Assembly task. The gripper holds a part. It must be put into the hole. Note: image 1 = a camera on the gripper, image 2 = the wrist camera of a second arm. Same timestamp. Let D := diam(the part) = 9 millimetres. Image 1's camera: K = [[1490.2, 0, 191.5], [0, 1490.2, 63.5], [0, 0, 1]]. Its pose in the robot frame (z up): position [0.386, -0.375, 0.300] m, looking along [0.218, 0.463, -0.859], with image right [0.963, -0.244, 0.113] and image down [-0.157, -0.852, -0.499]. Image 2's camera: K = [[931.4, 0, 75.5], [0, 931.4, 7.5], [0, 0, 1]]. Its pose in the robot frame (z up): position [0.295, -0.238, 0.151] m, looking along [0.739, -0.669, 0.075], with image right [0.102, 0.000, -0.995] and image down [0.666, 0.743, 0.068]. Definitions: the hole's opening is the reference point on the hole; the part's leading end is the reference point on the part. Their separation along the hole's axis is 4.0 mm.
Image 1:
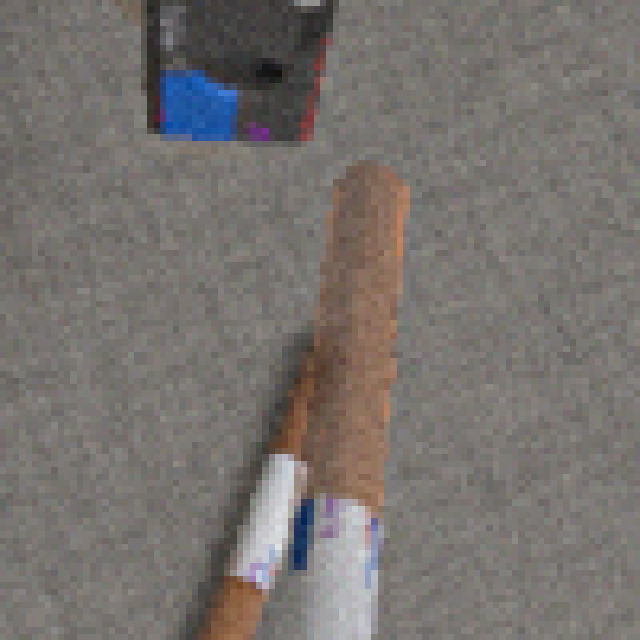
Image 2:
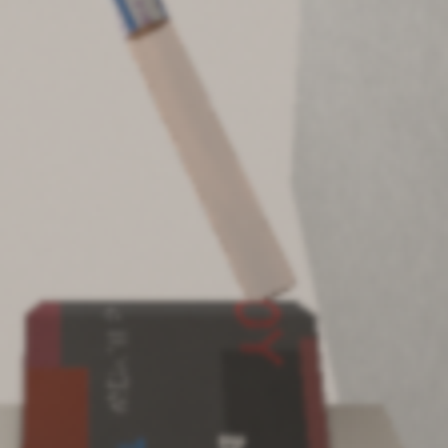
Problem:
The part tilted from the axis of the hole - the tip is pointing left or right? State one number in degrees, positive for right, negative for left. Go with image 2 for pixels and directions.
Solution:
22.0

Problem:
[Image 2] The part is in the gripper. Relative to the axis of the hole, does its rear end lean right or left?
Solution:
Left

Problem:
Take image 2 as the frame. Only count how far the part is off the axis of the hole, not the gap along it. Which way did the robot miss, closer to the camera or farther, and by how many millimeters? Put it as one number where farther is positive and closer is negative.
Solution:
+20.1 mm

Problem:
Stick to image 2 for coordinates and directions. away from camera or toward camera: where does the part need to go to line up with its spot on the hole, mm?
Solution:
toward camera, 20.1 mm

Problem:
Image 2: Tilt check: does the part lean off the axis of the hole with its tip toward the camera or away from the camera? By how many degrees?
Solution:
10.7° away

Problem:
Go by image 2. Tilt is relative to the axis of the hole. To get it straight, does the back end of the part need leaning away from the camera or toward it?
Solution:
Away from the camera
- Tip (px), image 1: (370, 187)
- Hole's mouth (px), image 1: (240, 77)
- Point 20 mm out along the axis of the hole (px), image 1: (232, 238)
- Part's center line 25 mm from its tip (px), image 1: (354, 335)
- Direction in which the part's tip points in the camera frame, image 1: [0.16, -0.60, 0.78]
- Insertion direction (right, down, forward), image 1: [0.06, -0.88, 0.48]
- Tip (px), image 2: (273, 295)
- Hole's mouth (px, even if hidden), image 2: (167, 308)
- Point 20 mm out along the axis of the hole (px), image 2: (162, 175)
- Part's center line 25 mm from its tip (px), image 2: (208, 158)
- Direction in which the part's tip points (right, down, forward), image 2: [0.40, 0.88, -0.27]
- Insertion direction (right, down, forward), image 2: [0.00, 0.91, -0.41]
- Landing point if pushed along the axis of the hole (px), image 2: (276, 320)
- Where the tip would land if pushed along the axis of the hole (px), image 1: (370, 158)
